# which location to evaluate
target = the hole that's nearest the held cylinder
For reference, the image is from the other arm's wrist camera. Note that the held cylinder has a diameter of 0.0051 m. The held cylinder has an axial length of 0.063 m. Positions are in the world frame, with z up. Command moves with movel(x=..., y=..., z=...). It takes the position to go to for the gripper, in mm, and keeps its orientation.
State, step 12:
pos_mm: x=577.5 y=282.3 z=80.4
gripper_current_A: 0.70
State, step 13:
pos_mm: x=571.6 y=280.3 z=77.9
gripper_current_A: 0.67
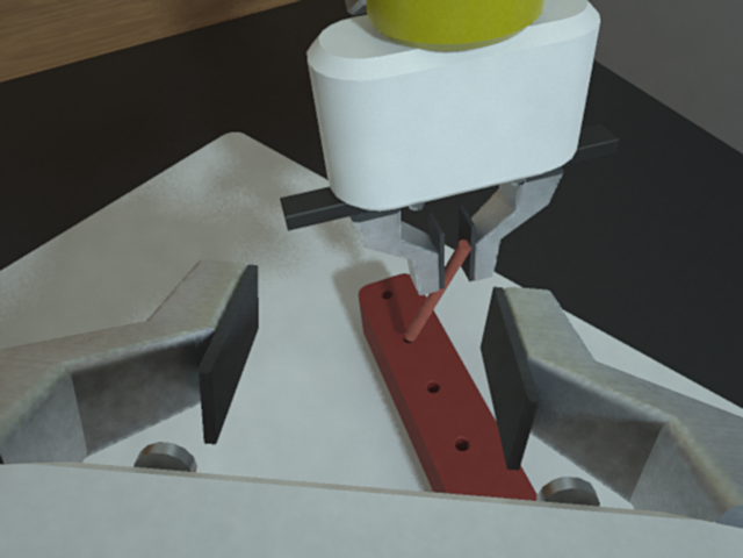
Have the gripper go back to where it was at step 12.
movel(x=577.5, y=282.3, z=80.4)
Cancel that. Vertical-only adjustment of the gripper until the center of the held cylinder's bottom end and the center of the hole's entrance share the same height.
movel(x=571.6, y=280.3, z=70.0)
